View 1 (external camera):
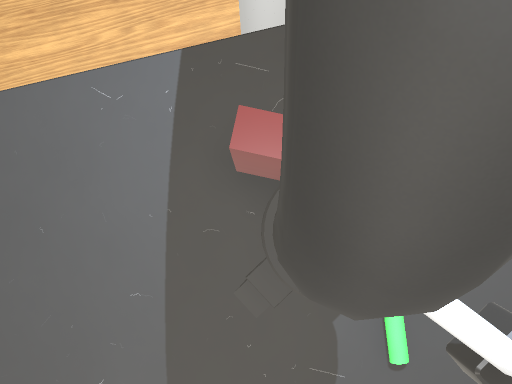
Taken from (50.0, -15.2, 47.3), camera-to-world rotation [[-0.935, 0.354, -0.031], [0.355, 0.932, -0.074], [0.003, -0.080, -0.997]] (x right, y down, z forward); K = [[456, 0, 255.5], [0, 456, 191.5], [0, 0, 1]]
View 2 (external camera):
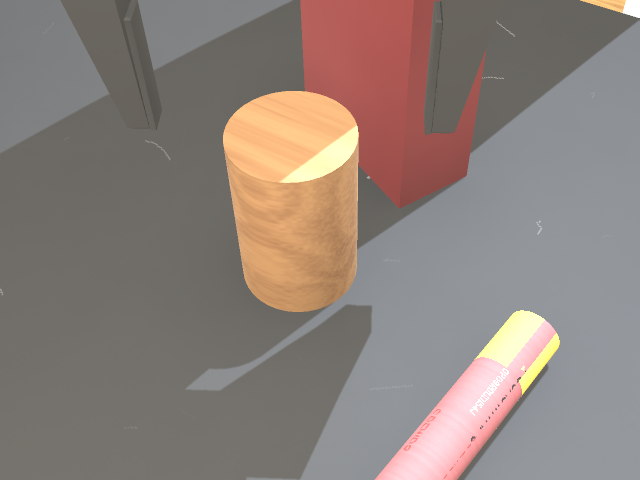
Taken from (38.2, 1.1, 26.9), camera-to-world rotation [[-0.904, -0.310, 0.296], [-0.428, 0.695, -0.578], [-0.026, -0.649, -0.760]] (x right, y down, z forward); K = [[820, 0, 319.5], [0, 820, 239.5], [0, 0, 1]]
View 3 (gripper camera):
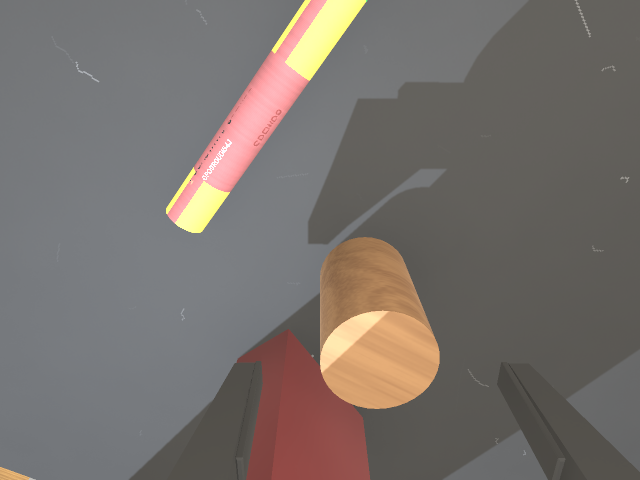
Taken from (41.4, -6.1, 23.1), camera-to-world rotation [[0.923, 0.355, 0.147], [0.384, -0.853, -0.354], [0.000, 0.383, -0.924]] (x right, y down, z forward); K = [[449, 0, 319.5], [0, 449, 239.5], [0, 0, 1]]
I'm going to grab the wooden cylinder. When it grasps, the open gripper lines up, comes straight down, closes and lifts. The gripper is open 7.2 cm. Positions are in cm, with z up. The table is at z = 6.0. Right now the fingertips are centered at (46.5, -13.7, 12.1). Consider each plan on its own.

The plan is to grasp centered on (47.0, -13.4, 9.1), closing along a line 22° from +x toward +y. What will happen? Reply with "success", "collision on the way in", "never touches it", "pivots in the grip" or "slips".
success

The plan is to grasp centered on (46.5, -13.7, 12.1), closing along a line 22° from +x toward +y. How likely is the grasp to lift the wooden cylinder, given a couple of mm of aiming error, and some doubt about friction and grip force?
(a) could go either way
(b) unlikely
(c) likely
b

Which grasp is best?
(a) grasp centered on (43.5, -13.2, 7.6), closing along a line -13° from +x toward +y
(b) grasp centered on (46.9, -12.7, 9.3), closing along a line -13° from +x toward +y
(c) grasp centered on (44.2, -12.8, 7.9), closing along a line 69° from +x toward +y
(b)

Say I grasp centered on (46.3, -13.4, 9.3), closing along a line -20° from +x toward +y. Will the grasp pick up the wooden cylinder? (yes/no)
yes

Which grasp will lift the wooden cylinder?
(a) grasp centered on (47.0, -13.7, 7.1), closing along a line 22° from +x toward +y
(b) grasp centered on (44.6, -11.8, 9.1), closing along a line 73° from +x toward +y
(a)

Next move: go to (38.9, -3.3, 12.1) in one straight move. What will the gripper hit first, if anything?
Nothing

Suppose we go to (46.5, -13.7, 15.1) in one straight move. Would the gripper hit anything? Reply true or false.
false
